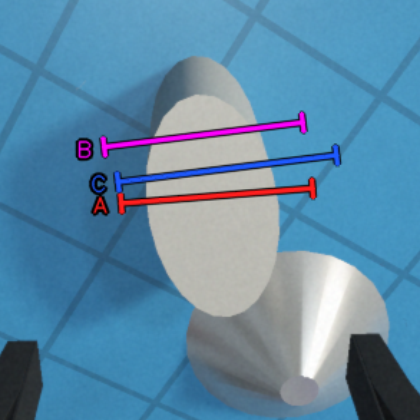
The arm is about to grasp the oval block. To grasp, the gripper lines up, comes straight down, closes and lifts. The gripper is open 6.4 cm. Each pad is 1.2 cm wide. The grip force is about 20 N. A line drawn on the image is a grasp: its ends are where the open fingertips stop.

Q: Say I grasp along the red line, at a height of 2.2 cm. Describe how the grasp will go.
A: It's held firmly, and lifts cleanly.
